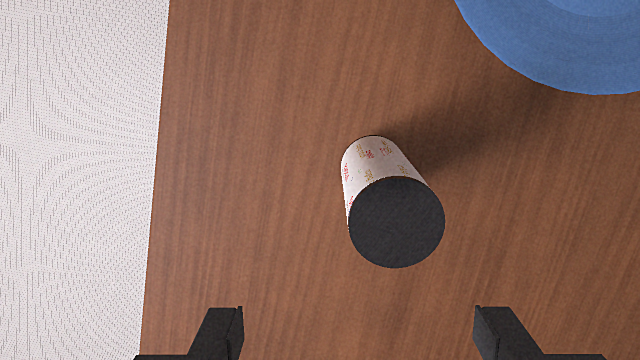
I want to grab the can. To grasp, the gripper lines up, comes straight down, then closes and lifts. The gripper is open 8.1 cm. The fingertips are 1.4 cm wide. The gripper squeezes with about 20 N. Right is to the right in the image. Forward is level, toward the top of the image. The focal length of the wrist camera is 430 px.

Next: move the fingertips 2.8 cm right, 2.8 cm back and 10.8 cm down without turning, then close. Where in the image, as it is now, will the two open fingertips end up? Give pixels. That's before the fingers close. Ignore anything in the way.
(323, 258) and (456, 257)

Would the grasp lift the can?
No.
